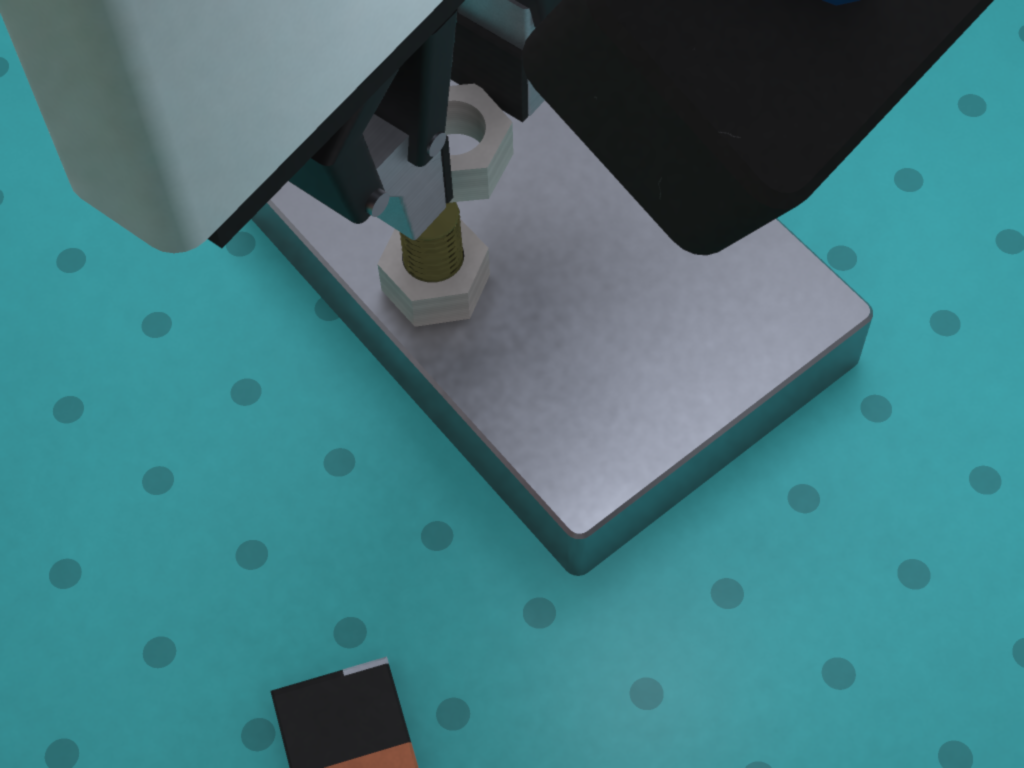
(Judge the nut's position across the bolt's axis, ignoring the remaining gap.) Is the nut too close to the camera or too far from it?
Too far

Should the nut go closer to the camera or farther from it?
Closer

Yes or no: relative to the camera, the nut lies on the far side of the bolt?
Yes

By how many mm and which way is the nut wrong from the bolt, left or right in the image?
5.8 mm right
